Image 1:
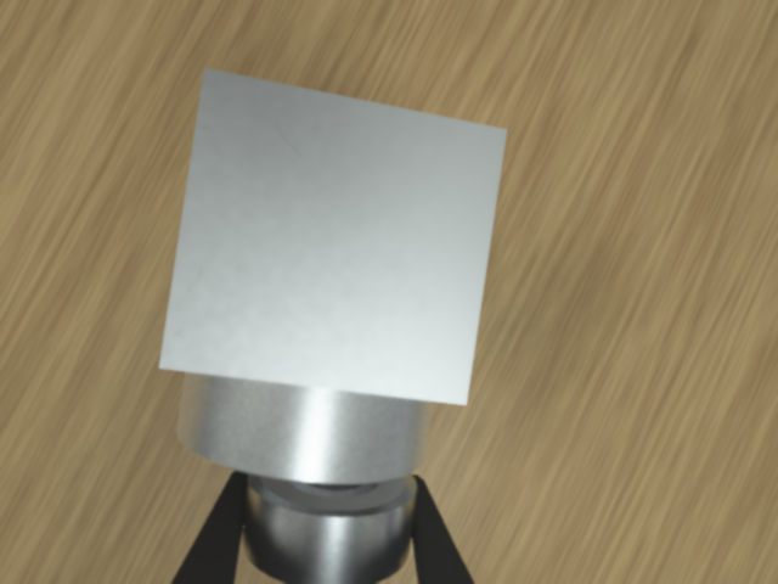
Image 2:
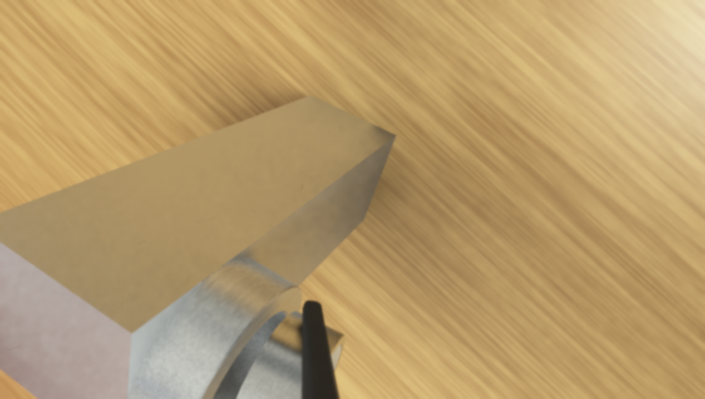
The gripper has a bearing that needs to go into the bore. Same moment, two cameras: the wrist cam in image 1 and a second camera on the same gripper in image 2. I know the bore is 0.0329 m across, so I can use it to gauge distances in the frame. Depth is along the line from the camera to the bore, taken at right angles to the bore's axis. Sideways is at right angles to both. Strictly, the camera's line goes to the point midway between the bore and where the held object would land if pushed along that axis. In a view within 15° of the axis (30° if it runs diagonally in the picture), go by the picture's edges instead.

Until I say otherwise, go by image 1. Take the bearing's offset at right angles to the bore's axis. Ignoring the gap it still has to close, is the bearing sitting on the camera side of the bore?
Yes
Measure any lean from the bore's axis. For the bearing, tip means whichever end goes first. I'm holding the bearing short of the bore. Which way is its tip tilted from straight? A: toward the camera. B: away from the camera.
A
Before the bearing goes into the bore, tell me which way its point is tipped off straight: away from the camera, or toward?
Toward
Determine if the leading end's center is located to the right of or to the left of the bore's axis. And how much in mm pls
6.8 mm right
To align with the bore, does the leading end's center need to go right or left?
left
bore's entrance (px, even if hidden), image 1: [304, 440]
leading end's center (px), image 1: [333, 477]
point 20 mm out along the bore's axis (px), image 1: [289, 540]
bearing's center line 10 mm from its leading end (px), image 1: [328, 526]
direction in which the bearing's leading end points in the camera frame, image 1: [0.10, -0.99, -0.07]
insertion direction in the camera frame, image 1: [0.15, -0.99, 0.00]
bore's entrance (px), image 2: [249, 371]
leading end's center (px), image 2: [266, 375]
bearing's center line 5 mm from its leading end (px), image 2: [284, 385]
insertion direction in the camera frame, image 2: [-0.86, -0.45, 0.24]
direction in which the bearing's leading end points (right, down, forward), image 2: [-0.90, -0.38, 0.22]
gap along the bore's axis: 5.7 mm
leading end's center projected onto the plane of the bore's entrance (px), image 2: [246, 362]
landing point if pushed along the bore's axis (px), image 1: [337, 448]
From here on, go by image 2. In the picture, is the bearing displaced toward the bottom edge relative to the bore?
No
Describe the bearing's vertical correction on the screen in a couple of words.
Move it down
